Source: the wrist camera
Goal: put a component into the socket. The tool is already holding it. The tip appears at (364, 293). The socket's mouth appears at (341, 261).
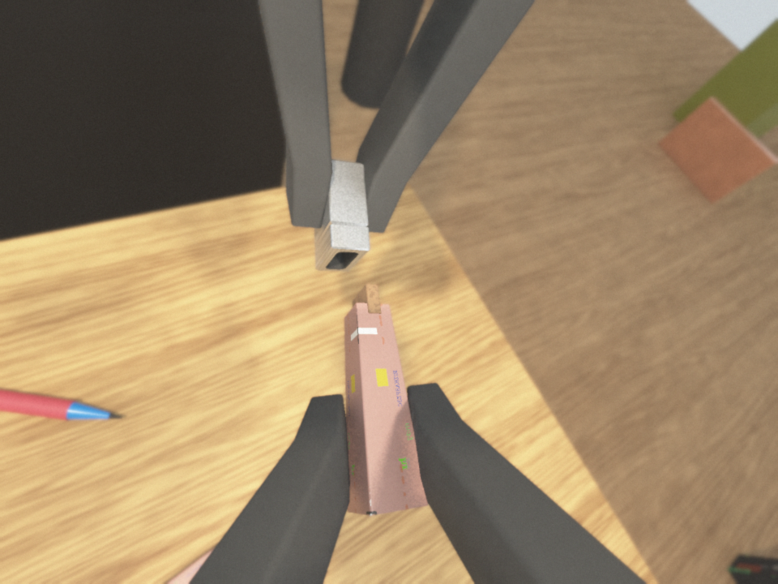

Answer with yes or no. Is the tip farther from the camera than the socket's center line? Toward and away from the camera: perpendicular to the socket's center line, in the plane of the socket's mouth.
Yes
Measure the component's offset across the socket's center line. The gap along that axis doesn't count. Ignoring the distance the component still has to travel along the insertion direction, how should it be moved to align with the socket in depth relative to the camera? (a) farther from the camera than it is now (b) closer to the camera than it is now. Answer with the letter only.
b
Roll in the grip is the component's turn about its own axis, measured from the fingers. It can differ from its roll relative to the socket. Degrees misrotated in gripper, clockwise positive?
+22°
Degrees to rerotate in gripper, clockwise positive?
-22°
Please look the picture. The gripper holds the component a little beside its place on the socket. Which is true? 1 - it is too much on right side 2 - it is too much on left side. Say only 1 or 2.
1
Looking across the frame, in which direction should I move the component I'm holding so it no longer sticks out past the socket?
To the left.
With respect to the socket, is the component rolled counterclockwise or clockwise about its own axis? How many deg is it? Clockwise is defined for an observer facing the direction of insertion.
Clockwise, 2°
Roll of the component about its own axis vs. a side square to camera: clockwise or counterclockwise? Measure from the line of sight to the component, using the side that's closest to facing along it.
Clockwise
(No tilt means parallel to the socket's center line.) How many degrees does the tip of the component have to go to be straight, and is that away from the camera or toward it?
10°, toward the camera
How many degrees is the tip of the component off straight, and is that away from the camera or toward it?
10°, away from the camera
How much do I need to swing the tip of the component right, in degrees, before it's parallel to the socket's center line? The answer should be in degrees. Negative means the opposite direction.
+1
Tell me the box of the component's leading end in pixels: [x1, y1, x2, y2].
[351, 283, 377, 302]
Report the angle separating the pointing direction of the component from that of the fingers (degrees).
51°
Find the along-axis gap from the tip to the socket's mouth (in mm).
9 mm
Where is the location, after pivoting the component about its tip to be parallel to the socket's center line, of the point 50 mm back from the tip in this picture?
(376, 477)
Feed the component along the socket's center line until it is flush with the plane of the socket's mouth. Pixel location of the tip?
(362, 263)
